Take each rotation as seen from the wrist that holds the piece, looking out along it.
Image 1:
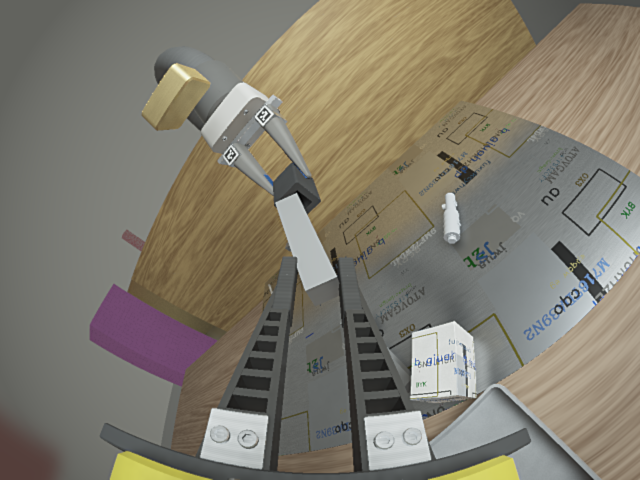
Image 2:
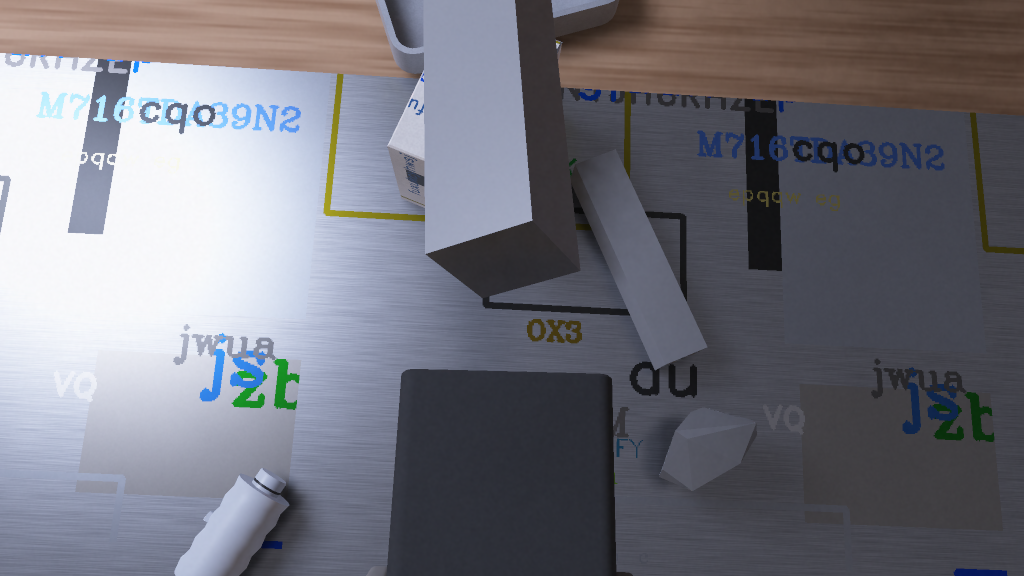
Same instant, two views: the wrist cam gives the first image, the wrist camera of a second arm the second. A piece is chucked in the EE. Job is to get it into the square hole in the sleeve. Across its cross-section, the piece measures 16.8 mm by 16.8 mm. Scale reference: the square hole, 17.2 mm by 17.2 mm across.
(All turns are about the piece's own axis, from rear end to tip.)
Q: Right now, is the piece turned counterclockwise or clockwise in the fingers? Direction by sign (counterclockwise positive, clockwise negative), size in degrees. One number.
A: +18
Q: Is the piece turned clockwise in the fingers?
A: No
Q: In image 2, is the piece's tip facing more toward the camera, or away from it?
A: Toward
